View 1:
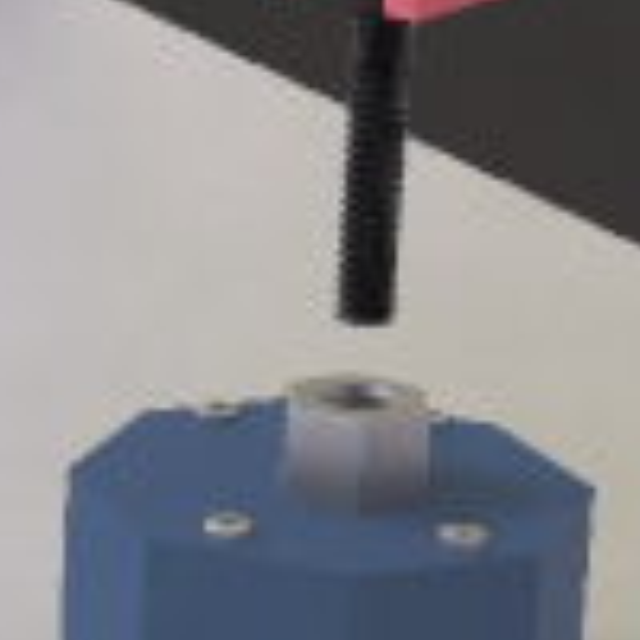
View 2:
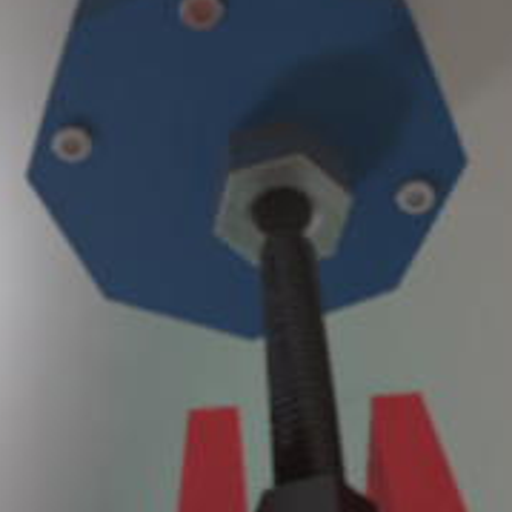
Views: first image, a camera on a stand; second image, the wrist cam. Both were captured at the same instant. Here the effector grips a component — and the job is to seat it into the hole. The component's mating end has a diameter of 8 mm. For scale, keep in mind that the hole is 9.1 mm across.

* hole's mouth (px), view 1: (357, 396)
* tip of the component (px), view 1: (364, 319)
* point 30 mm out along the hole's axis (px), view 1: (372, 167)
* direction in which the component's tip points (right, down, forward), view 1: [-0.05, 0.97, 0.23]
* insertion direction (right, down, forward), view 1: [-0.05, 0.97, 0.23]
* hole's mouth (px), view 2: (283, 216)
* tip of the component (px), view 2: (287, 252)
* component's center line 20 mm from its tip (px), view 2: (296, 343)
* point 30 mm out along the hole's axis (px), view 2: (296, 345)
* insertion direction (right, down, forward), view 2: [0.02, -0.70, 0.71]
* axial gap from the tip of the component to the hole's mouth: 10 mm
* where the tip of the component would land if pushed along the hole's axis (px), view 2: (282, 214)
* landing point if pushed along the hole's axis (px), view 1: (359, 395)
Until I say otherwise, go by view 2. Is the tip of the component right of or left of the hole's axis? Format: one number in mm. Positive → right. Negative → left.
0
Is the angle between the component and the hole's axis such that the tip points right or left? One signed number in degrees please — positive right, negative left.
0.0
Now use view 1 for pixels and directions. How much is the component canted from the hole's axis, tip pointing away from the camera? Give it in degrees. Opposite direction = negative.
0.0
